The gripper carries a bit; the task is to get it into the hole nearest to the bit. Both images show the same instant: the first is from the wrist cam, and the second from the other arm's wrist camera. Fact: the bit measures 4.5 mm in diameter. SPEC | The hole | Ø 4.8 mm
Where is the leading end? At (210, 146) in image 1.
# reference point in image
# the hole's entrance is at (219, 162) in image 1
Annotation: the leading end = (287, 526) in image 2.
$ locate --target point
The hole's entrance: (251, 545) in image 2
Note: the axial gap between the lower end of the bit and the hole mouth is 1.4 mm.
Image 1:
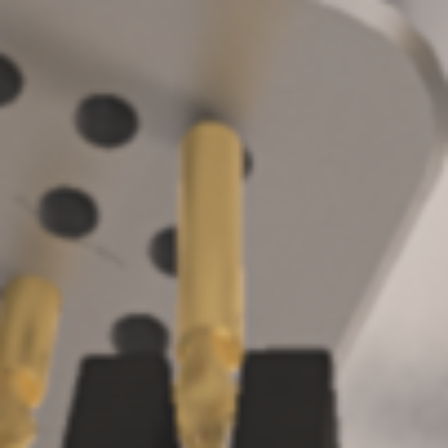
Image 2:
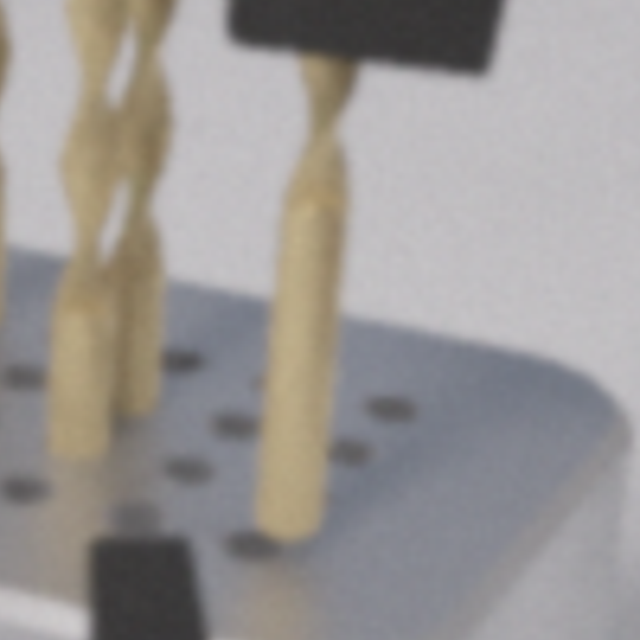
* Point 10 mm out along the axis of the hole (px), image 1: (210, 241)
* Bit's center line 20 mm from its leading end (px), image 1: (209, 310)
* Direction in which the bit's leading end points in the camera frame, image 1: [-0.07, -0.64, 0.76]
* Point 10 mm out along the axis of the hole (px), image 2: (261, 413)
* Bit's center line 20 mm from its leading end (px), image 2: (310, 263)
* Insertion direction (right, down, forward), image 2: [0.00, 0.87, 0.50]
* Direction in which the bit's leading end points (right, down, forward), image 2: [0.01, 0.83, 0.55]
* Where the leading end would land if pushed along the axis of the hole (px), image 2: (285, 544)
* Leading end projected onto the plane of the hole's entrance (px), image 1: (211, 135)

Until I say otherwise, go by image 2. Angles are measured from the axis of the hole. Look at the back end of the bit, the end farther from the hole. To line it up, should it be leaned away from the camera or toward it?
Away

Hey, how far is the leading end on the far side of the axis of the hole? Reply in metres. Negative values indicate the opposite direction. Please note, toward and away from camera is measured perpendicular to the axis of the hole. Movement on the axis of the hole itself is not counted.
+0.0006

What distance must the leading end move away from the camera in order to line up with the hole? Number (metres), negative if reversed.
-0.0006

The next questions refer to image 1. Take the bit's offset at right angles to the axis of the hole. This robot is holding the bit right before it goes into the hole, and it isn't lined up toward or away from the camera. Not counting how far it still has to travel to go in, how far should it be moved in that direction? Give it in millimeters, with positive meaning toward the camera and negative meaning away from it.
-2.2 mm

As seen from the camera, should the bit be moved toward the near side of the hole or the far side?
far
